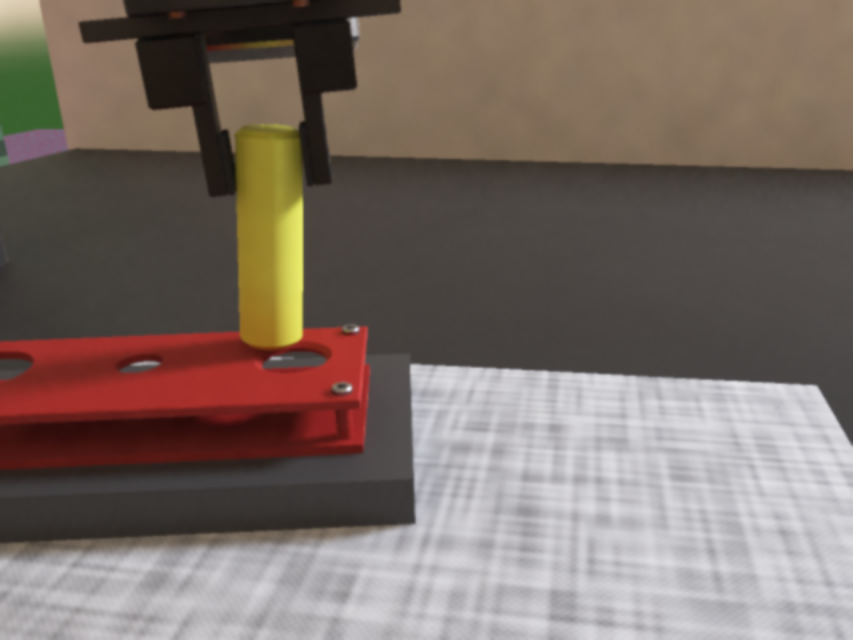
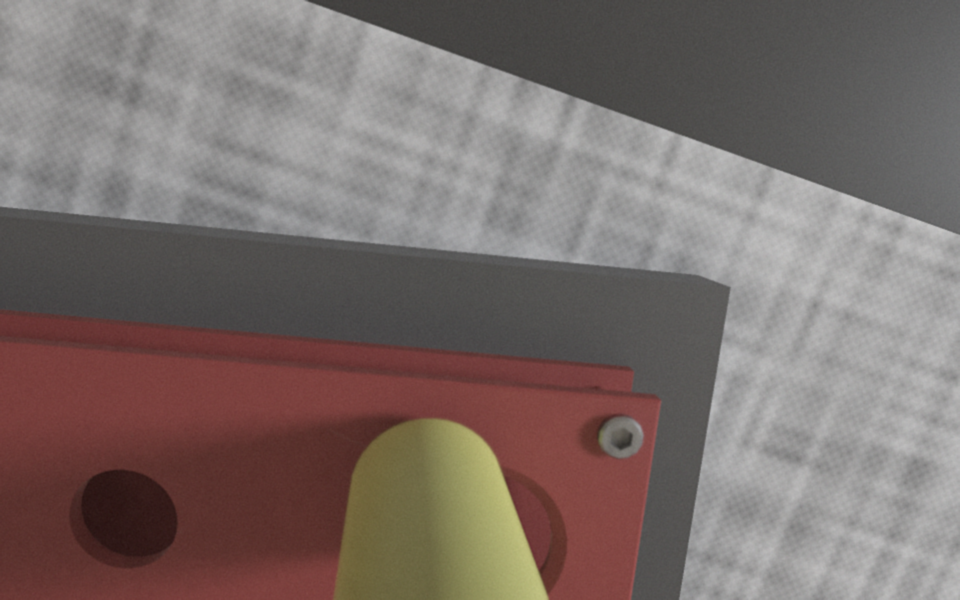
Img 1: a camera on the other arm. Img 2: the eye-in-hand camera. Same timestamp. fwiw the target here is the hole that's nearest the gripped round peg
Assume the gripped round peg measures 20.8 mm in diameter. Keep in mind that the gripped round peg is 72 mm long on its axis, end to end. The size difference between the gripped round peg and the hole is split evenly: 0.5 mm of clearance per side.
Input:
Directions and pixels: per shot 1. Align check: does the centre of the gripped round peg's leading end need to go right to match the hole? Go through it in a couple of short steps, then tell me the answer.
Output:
Tip at (271, 340), hole at (293, 356)
Gap along the axis ≈ 2.0 mm
Pushed straight in, it lands at (272, 345)
Its miss has a component of 20.1 px left
Scale that way ≈ 3.0 px/mm
Offset = 20.1 / 3.0 = 6.7 mm
=> yes

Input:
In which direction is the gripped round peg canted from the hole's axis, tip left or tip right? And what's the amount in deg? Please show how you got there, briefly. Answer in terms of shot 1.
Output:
Tip at (271, 340)
50 mm back along its center line: (269, 196)
If it were straight, that would be at (255, 196)
The difference has a component of 14.5 px right
At about 3.17 px/mm, that's 14.5 / 3.17 = 4.6 mm
Its rear end leans asin(4.6 / 50) = 5° that way, so its tip points left
=> left, 5 degrees

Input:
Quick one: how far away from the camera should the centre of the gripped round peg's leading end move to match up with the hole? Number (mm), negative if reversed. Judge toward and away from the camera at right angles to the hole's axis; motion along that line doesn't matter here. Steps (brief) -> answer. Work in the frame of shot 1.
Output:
Shot 1: tip at (271, 340), hole at (293, 356)
Shot 2: tip at (426, 484), hole at (479, 546)
Let g be the gap along the axis, d the offset away from shot 1's camera, and s the offset to the right in shot 1
s ≈ -6.7 mm
In shot 1 it looks 6.4 mm out along the axis: 0.92 g + 0.4 d + 0.01 s = 6.4
In shot 2 it looks -8.6 mm out along the axis: 0.5 g - 0.87 d - 0.02 s = -8.6
Solving: g = 2.1 mm, d = 11.3 mm
=> -11.3
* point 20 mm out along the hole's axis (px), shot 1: (287, 300)
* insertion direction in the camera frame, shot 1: [0.03, 0.93, 0.37]
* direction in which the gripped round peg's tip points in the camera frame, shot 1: [-0.06, 0.93, 0.36]
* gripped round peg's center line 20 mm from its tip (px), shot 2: (434, 563)
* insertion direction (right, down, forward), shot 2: [-0.03, -0.17, 0.99]
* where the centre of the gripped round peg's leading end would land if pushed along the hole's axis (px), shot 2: (427, 478)

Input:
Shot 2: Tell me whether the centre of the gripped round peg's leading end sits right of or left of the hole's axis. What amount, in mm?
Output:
left, 7.8 mm

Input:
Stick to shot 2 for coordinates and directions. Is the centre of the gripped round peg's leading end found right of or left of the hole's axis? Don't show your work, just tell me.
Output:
left
